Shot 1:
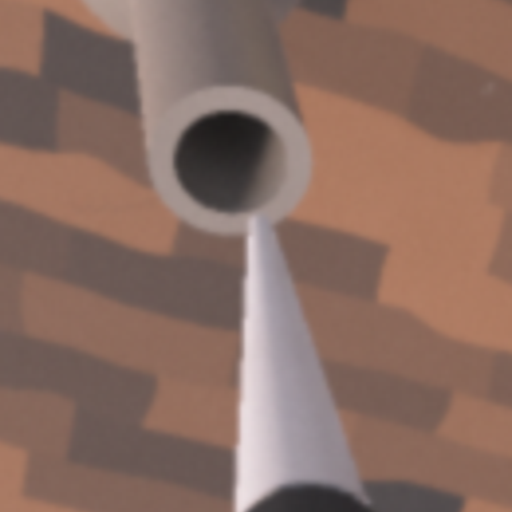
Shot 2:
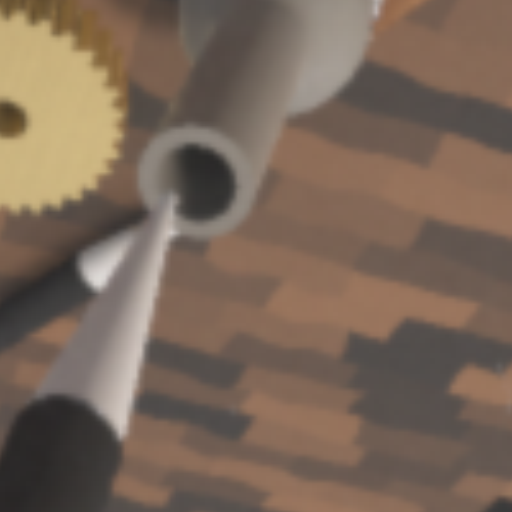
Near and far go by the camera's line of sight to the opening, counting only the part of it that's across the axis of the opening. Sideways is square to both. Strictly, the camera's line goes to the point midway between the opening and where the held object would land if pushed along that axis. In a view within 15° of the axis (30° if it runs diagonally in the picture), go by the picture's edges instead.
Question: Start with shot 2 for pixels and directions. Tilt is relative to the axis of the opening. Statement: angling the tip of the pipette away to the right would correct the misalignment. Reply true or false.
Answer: true
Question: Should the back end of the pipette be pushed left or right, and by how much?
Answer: Left, 2.2°
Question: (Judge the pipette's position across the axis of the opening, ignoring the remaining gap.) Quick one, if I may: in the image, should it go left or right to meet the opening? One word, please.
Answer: right
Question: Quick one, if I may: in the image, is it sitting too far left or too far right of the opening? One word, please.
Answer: left
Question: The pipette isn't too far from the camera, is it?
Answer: No, it isn't.
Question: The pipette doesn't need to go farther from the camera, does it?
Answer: Yes, it does.
